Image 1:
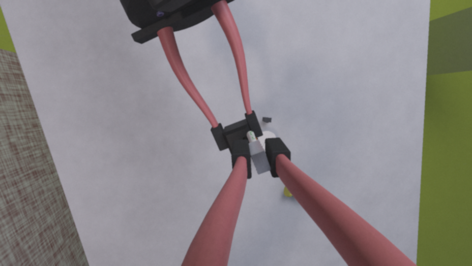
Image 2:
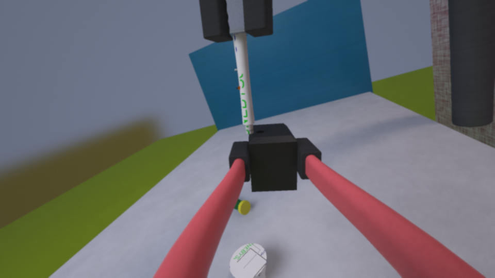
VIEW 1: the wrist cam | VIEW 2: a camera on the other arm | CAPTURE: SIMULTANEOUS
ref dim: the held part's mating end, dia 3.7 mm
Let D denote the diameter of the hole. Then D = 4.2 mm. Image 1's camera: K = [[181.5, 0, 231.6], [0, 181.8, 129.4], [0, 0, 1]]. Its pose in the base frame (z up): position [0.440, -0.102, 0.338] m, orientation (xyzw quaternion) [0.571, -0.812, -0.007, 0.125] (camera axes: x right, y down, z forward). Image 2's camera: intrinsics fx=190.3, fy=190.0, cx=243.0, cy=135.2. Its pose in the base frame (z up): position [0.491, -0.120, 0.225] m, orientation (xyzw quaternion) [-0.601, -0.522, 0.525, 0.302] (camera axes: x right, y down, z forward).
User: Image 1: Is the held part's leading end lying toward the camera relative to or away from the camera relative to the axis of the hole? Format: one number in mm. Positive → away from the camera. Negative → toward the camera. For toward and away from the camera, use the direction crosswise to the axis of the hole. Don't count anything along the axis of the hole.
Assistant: -4.3

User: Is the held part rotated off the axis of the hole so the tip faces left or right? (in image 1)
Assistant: left

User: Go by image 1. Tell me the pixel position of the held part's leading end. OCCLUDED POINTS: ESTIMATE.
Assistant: [249, 133]

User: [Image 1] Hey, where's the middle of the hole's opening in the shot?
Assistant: [245, 138]

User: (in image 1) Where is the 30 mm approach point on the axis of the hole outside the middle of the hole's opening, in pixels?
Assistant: [246, 151]

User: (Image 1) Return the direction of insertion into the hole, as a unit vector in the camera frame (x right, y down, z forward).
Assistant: [0.04, -0.23, 0.97]

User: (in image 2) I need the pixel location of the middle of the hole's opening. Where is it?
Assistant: [260, 131]

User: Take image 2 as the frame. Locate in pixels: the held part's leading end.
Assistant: [249, 132]

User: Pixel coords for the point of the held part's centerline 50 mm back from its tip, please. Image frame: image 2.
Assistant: [237, 17]

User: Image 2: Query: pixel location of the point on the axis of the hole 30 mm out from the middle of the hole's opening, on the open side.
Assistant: [257, 69]

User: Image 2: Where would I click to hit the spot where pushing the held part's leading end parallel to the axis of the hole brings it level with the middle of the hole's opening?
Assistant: [250, 134]

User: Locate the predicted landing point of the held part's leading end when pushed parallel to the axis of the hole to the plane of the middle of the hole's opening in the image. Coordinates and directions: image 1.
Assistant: [249, 133]

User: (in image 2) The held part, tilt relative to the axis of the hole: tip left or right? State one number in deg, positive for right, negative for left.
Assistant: +2

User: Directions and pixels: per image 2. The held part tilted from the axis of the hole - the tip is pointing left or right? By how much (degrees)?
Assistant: right, 2 degrees
